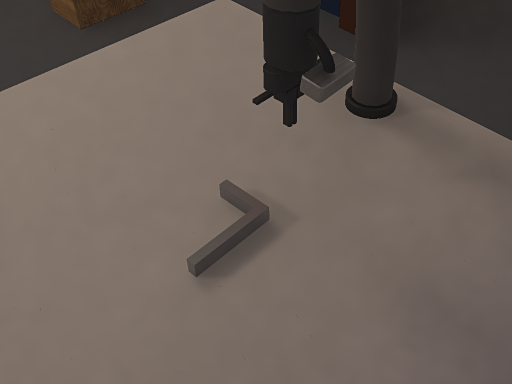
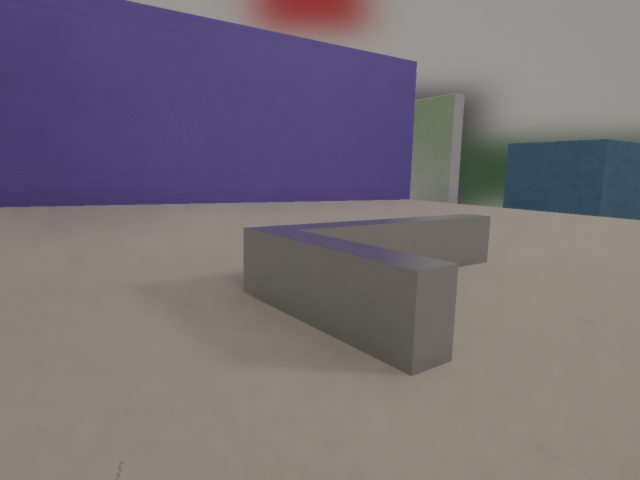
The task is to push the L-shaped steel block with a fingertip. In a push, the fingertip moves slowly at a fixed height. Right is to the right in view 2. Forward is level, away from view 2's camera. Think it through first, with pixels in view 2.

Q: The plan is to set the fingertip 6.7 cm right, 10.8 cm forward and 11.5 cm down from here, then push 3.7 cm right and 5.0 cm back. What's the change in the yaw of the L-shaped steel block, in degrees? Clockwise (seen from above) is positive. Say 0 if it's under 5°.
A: Center of mass: (376, 257)
Path: (311, 253) to (404, 278)
The line of the push goes through the center of mass.
That leaves almost no lever to turn it.
Answer: 0
